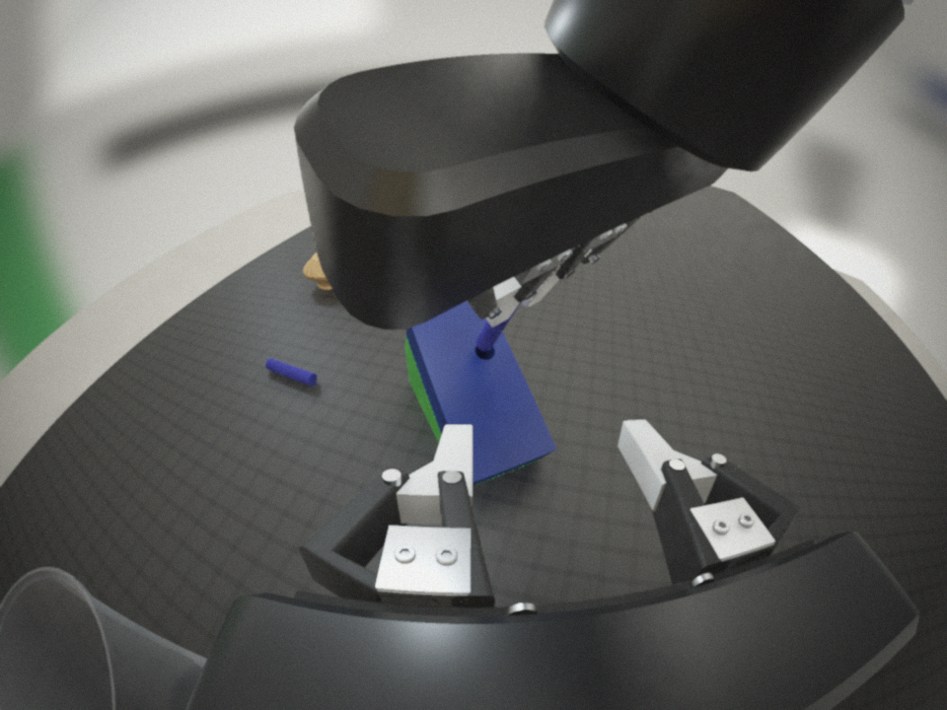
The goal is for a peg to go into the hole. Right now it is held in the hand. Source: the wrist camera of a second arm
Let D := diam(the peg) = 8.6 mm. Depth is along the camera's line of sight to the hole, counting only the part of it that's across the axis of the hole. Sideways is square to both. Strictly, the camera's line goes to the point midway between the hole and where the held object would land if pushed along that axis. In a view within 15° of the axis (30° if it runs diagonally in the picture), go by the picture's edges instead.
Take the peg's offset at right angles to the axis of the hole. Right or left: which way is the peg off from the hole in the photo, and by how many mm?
Left, 1.9 mm
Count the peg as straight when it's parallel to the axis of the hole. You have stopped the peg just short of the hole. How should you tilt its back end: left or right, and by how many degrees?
Left, 4°
